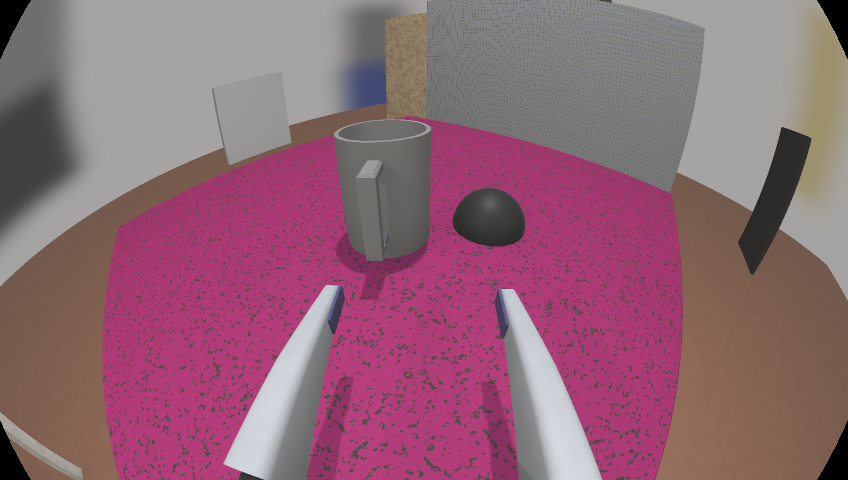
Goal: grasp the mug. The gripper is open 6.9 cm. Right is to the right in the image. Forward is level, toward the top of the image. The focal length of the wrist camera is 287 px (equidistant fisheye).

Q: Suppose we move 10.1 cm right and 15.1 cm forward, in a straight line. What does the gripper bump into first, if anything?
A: Nothing

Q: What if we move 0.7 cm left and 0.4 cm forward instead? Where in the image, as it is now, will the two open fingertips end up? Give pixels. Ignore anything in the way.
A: [331, 285] and [479, 289]

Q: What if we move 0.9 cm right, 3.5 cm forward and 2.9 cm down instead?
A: [378, 283] and [492, 285]
